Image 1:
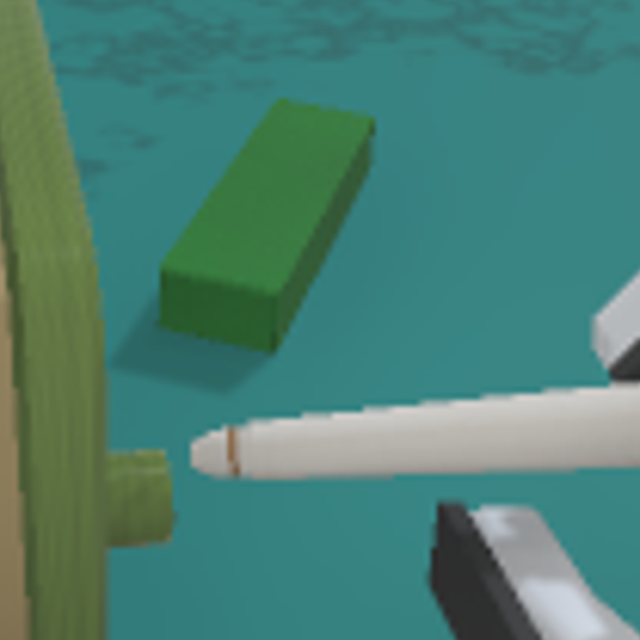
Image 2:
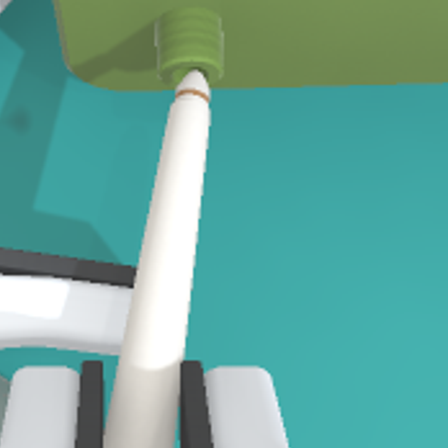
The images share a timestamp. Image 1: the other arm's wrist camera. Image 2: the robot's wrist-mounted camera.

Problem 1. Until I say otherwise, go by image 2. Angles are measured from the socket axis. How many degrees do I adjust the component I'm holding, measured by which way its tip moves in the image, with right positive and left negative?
-9°
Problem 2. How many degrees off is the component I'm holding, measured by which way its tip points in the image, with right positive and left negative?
9°
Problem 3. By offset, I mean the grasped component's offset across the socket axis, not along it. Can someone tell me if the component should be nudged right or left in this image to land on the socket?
It should be nudged left.
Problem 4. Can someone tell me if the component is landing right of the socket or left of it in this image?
It's landing right of it.
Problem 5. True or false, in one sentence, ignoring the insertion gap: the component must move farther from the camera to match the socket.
True, it must move farther from the camera.
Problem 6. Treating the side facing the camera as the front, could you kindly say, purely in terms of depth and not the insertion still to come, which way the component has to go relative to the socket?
Toward the back
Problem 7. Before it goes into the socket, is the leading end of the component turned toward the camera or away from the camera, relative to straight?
away
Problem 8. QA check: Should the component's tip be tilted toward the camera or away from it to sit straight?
The tip should be tilted 8° toward the camera.
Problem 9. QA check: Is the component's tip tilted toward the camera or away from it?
The tip is tilted 8° away from the camera.
